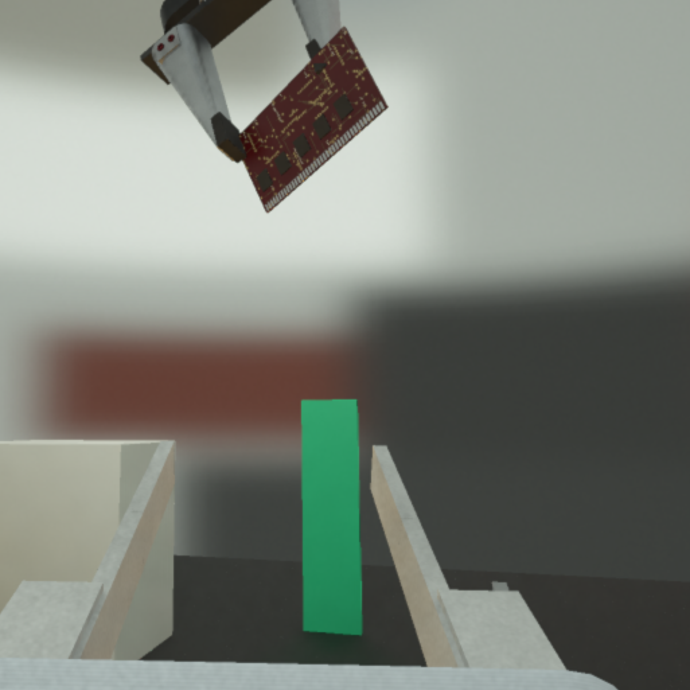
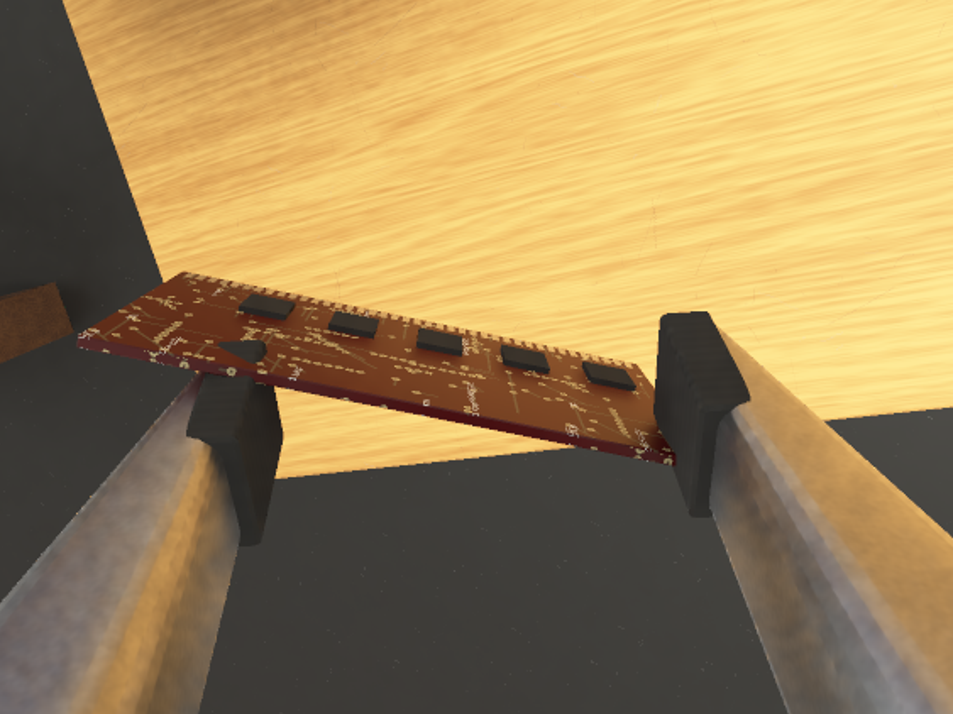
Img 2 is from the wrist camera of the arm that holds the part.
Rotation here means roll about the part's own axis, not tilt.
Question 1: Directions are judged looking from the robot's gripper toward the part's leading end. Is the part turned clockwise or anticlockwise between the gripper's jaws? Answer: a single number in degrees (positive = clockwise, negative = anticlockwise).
16

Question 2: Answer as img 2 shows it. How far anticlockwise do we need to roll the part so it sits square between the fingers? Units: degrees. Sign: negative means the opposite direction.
16

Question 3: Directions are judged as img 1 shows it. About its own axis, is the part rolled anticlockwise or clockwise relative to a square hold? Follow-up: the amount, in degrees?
Anticlockwise, 16 degrees
